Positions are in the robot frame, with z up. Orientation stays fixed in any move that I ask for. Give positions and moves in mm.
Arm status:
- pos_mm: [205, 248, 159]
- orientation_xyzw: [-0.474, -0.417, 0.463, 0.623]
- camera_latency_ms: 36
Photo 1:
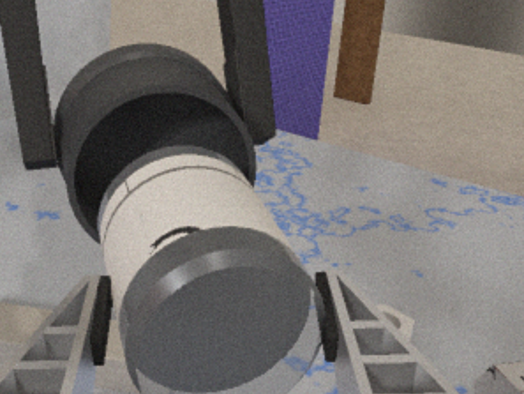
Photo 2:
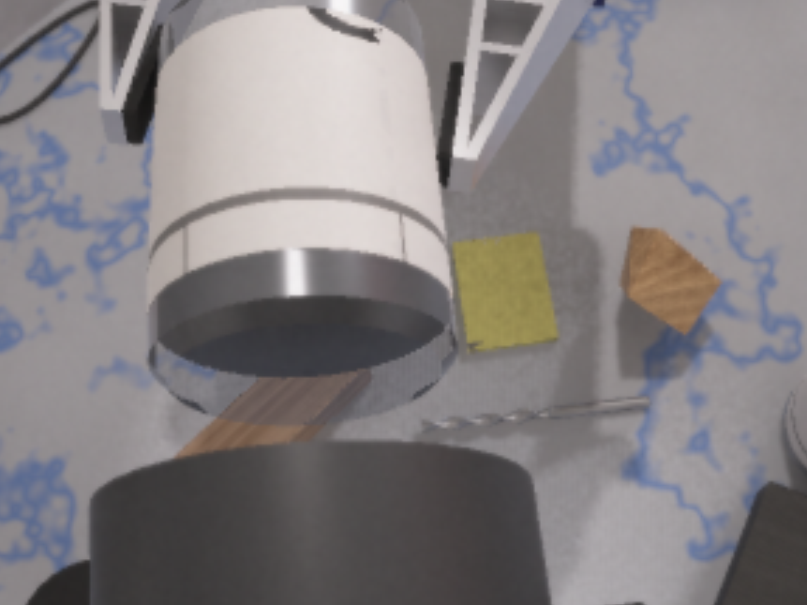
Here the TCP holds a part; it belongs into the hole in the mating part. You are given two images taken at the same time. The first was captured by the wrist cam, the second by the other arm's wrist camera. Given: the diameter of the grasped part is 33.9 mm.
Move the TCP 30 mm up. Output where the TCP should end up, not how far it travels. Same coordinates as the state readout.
[205, 248, 189]
